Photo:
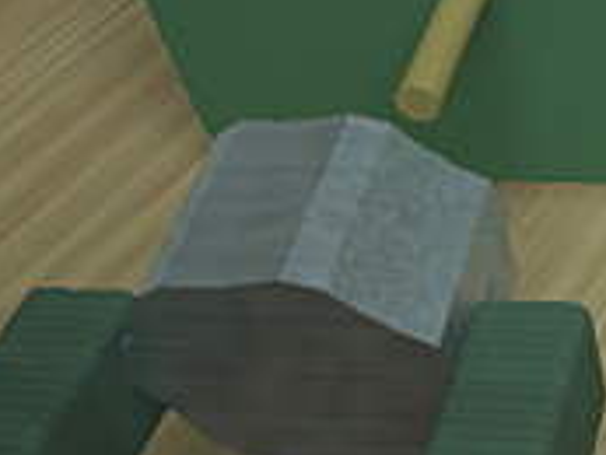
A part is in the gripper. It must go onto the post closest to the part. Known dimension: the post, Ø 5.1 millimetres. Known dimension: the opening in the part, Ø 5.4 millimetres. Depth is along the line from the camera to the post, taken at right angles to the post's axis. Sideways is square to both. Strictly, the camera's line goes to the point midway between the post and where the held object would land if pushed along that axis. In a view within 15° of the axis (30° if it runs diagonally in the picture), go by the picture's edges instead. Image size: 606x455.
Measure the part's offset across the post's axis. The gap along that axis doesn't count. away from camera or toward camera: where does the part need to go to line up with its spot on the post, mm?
away from camera, 2.9 mm
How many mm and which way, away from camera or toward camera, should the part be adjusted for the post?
2.9 mm away from the camera.
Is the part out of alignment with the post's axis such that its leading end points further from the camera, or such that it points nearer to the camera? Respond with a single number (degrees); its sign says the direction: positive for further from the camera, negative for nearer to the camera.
-4
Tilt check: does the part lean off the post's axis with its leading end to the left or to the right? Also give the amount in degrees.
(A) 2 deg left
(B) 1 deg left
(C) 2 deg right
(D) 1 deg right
A
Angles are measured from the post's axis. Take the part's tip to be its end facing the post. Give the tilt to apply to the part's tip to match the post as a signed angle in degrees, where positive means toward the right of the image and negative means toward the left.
+2°
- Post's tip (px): (417, 103)
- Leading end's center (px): (363, 223)
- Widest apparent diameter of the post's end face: 47 px
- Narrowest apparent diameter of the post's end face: 32 px
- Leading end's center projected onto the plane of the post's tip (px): (423, 86)
